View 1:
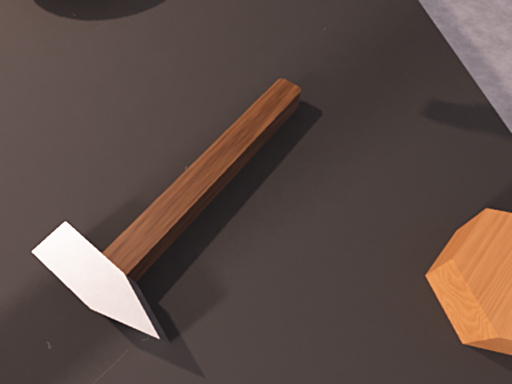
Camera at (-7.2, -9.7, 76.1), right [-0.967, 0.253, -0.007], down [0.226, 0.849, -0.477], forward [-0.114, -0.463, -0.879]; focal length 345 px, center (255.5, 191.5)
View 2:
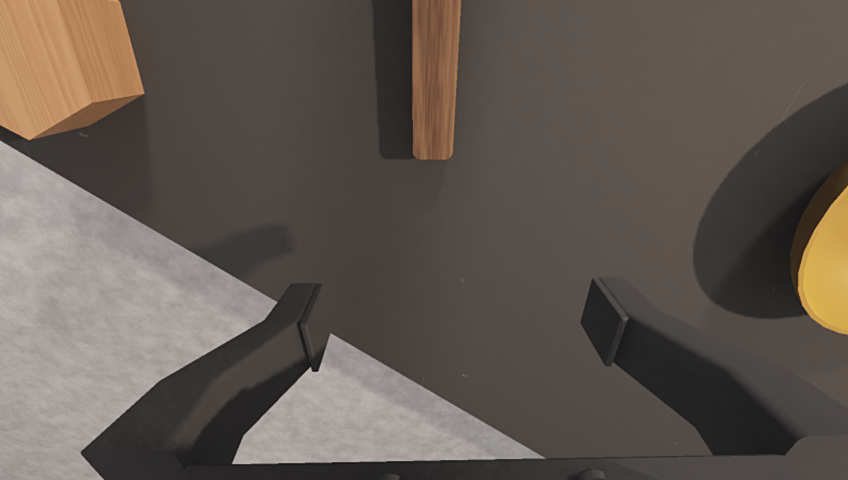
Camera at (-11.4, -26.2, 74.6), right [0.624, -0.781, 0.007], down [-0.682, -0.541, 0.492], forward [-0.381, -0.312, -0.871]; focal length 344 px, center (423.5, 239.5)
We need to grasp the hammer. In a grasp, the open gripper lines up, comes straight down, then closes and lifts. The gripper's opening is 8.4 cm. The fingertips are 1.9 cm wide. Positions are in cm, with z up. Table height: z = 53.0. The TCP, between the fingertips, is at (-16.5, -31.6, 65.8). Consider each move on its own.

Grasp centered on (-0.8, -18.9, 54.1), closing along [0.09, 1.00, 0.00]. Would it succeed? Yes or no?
No

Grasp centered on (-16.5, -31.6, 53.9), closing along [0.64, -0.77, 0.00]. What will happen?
The fingers miss it, and close on air.
